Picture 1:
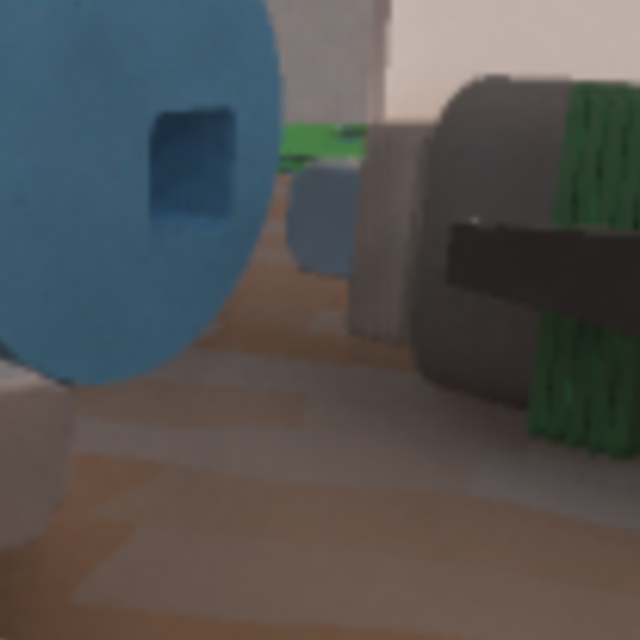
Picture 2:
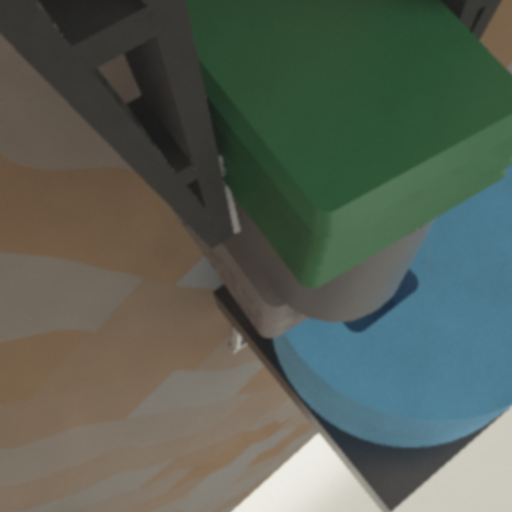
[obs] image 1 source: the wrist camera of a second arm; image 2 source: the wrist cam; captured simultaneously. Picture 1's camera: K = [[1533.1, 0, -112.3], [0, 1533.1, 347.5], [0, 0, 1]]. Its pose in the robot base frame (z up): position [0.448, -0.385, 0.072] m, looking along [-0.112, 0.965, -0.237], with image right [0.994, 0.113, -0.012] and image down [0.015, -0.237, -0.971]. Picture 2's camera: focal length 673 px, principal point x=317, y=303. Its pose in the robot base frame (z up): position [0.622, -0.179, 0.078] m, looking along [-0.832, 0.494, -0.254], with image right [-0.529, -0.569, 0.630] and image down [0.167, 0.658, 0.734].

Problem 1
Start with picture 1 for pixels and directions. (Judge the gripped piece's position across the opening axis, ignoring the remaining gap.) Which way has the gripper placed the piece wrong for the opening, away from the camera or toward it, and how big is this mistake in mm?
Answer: Away from the camera, 22 mm.
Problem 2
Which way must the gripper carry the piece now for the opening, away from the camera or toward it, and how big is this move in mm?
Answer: Toward the camera, 22 mm.
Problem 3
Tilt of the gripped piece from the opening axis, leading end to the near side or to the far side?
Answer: far side
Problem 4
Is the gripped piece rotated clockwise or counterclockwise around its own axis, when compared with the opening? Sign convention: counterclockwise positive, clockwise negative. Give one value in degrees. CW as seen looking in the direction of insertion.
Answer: -4
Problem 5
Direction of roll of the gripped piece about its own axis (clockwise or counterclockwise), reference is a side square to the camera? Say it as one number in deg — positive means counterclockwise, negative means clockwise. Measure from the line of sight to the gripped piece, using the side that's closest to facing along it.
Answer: 8
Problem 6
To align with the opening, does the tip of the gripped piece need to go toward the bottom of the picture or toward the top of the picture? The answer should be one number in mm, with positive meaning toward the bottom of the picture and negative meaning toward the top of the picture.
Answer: -4
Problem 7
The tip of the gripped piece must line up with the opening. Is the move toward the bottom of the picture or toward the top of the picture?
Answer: up
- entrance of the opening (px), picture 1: x=192, y=173
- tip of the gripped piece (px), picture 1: x=311, y=209
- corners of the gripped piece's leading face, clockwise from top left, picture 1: x=290, y=176, x=339, y=175, x=332, y=242, x=283, y=244
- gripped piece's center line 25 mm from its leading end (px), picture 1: x=420, y=227
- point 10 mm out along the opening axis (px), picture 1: x=236, y=179
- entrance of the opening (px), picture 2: x=360, y=277
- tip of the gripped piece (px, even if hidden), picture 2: x=277, y=287
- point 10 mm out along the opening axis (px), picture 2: x=364, y=261
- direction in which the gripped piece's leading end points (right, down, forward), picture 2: [-0.13, 0.42, 0.90]
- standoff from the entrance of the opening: 11 mm
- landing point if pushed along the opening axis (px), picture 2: x=278, y=303
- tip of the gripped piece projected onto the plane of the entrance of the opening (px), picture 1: x=264, y=203
